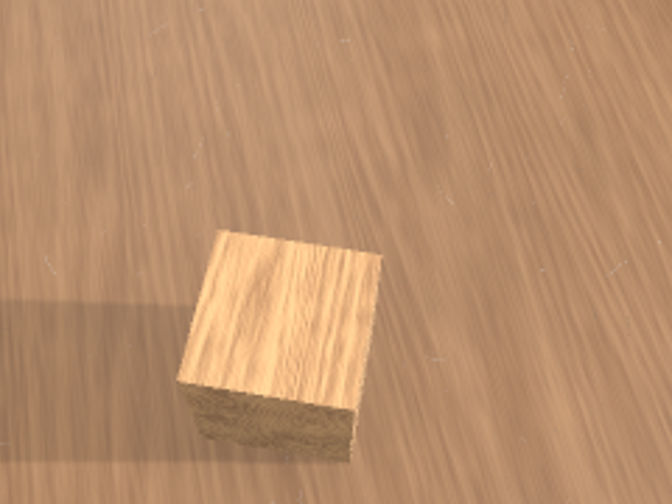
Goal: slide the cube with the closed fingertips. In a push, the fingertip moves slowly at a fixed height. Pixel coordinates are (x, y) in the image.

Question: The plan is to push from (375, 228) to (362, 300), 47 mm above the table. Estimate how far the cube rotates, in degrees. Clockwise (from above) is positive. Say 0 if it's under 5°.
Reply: 23

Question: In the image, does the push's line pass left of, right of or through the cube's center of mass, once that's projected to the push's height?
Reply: Right of it

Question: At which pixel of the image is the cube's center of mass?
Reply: (286, 351)
